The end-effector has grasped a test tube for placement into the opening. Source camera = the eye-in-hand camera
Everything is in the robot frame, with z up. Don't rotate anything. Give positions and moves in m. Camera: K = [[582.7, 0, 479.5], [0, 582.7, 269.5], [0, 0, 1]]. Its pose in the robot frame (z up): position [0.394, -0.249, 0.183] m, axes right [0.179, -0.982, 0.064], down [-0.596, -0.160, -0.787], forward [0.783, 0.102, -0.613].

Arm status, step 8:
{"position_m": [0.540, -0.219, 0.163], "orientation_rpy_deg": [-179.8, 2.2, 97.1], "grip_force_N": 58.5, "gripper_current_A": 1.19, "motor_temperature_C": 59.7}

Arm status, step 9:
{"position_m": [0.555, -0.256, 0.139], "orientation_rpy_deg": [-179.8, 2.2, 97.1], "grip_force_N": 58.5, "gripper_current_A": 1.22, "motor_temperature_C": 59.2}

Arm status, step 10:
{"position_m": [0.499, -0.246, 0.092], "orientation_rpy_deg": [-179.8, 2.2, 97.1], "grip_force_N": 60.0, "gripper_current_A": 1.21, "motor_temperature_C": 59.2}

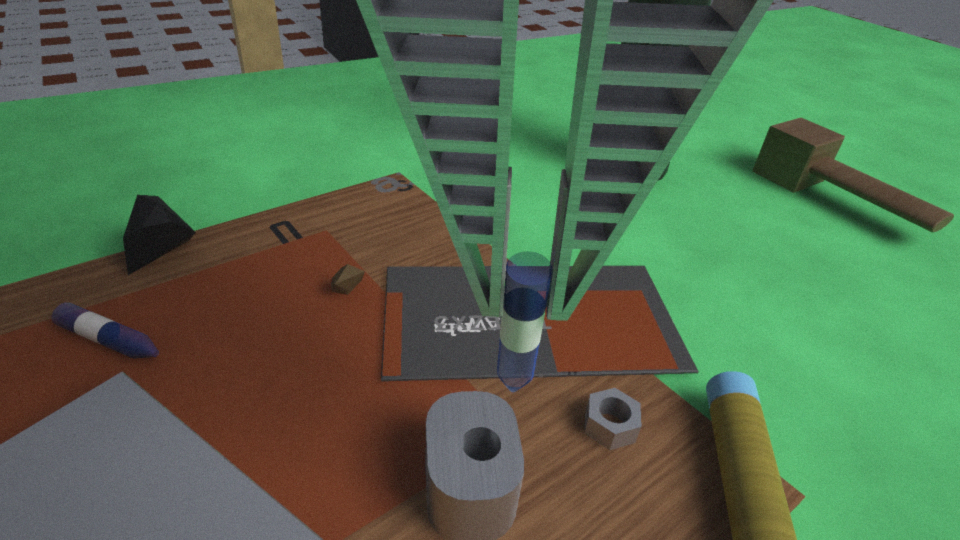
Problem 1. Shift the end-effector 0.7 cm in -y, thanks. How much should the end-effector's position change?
[0.000, -0.007, 0.000]
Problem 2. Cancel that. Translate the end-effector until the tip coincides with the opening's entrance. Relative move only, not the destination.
[0.000, 0.007, -0.028]
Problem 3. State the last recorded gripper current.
1.21 A
